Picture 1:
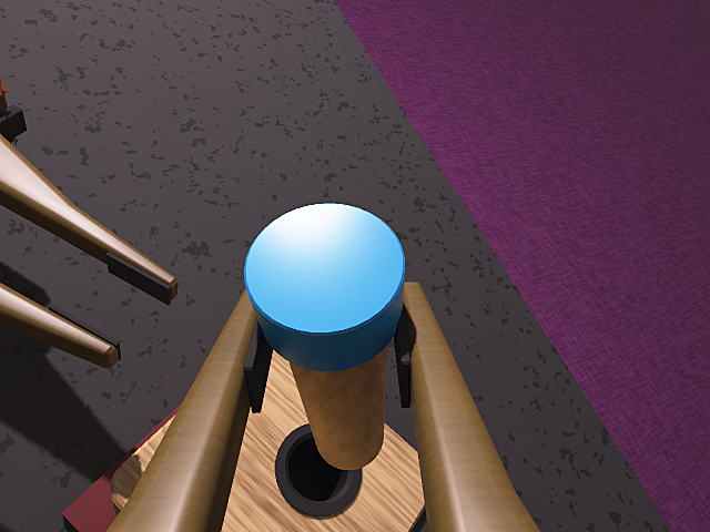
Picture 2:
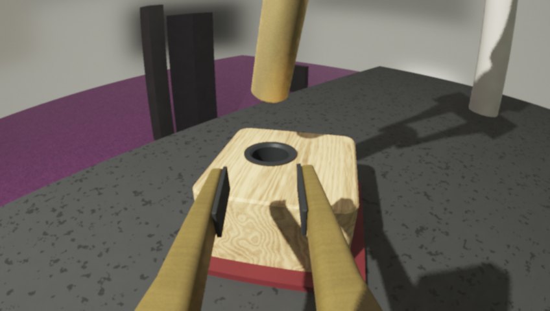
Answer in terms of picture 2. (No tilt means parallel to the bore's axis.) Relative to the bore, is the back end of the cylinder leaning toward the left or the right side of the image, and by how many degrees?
Toward the right side, 8 degrees

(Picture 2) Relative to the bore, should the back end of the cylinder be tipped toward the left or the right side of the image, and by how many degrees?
Toward the left side, 8 degrees

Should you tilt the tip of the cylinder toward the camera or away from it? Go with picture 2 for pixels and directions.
toward

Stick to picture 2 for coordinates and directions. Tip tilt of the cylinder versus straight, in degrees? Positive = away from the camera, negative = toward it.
+19°
